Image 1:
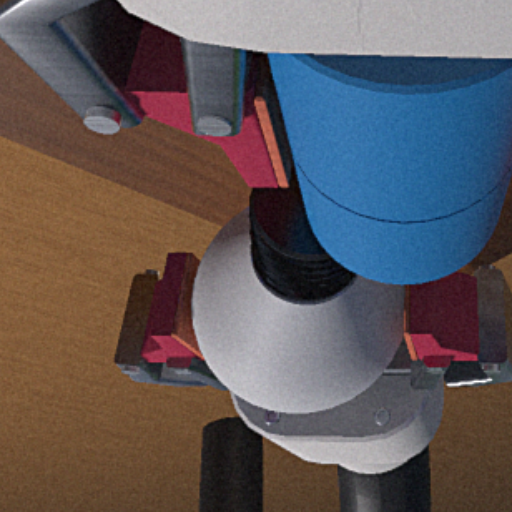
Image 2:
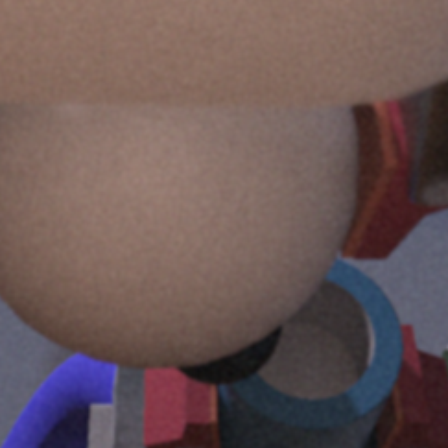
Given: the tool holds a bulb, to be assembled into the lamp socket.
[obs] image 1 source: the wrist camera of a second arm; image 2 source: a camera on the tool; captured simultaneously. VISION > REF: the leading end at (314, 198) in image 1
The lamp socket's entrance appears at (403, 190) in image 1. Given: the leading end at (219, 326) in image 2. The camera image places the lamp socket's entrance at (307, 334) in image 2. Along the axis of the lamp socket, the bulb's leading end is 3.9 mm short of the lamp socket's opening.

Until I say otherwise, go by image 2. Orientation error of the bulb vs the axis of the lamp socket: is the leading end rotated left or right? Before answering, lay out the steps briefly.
Leading end at (219, 326)
50 mm back along its center line: (167, 197)
If it were straight, that would be at (213, 198)
The difference has a component of 46.6 px left
At about 6.54 px/mm, that's 46.6 / 6.54 = 7.1 mm
Its tail end leans asin(7.1 / 50) = 8° that way, so its leading end points right
Answer: Right
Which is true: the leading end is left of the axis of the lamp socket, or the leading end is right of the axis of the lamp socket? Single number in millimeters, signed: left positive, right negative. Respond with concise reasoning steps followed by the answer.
Leading end at (219, 326), lamp socket at (307, 334)
Gap along the axis ≈ 3.9 mm
Pushed straight in, it lands at (220, 333)
Its miss has a component of 86.9 px left
Scale that way ≈ 4.92 px/mm
Offset = 86.9 / 4.92 = 17.7 mm
Answer: 17.7
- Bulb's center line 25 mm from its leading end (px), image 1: (308, 247)
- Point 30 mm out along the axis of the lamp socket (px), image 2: (319, 268)
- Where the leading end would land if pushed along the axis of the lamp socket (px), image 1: (312, 189)
